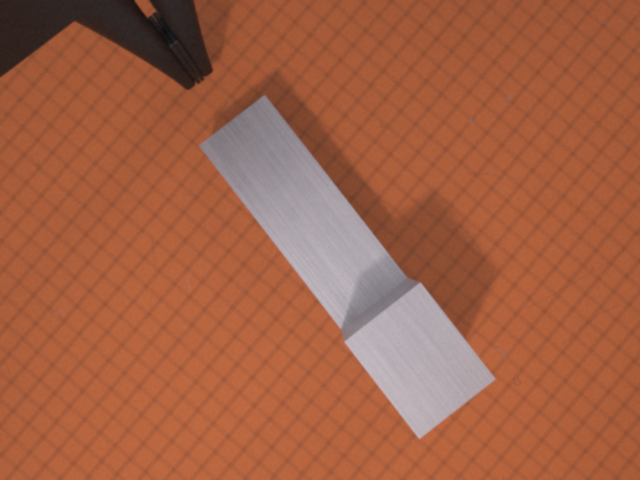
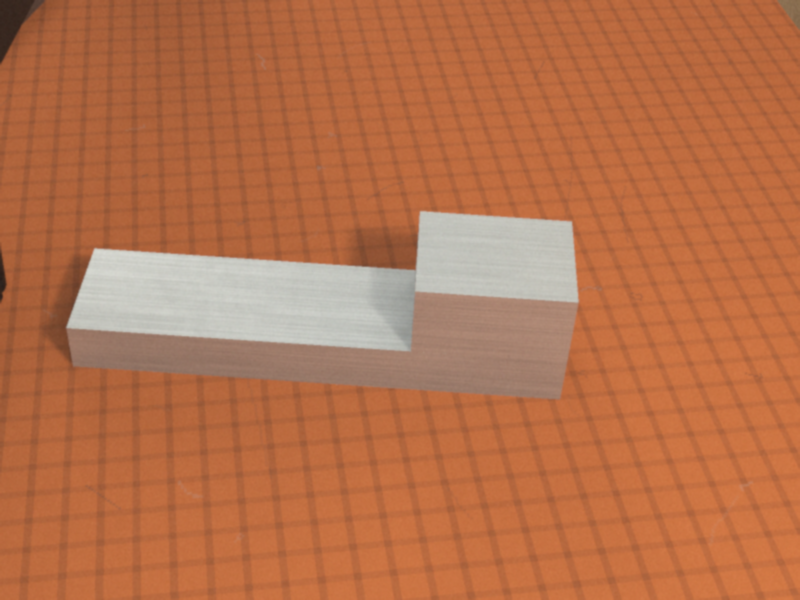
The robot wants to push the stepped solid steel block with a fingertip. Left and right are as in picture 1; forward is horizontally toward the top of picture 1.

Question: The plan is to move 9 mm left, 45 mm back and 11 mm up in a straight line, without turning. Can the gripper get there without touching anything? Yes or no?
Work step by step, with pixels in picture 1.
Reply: Path of the gripper's tip: [192, 70] to [164, 160]
Height above the table: 8 mm to 19 mm
Nothing is in the way.
Answer: Yes
